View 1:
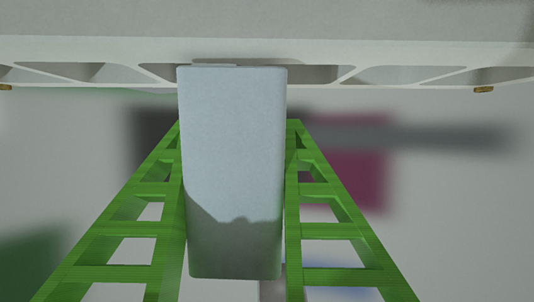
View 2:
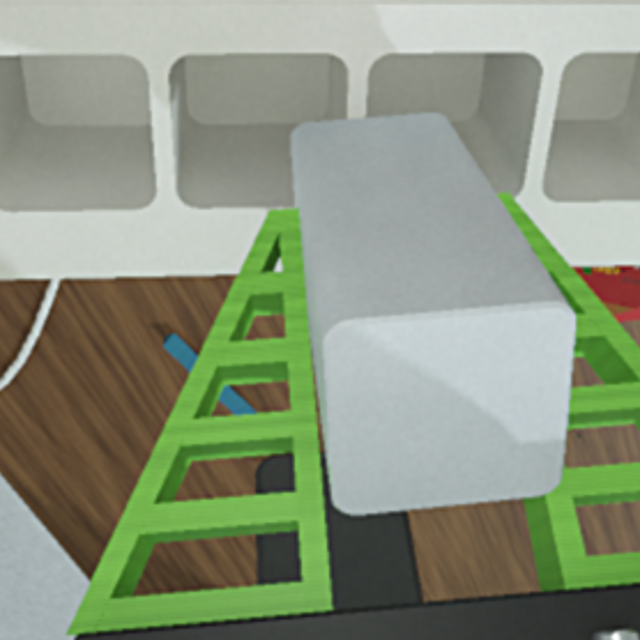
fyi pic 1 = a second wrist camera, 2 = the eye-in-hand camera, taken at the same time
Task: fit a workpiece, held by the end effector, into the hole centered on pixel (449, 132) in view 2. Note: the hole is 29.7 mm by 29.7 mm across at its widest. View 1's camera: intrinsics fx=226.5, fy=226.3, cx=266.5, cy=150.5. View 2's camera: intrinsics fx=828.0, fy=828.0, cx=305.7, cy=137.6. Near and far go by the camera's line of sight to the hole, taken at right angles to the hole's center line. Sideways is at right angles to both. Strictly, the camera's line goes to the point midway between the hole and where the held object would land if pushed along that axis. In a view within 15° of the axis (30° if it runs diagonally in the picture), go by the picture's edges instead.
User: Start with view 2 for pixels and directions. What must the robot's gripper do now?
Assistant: Swing the workpiece's rear end 2.6° left and 4.8° away from the camera, pivoting on its tip. Roll it 3.9° clockwise, as seen from its rear end. Shift the workpiece 16.1 mm right and 4.7 mm toward the camera. Then push it straight in.
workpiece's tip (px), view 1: (238, 73)
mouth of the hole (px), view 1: (201, 75)
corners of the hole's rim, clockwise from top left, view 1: (131, 62), (243, 63), (247, 84), (172, 83)
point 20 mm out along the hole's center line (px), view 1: (203, 135)
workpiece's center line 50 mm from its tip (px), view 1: (240, 228)
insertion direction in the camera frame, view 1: [0.00, -0.99, -0.10]
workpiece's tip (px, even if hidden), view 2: (371, 188)
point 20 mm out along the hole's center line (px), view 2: (478, 192)
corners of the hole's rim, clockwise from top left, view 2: (369, 52), (546, 51), (521, 203), (360, 206)
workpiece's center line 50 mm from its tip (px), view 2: (434, 369)
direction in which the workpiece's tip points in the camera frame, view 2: [-0.08, -0.38, 0.92]
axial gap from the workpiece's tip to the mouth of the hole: 1.6 mm
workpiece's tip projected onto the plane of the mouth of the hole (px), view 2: (370, 184)
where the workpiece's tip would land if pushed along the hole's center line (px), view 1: (238, 68)
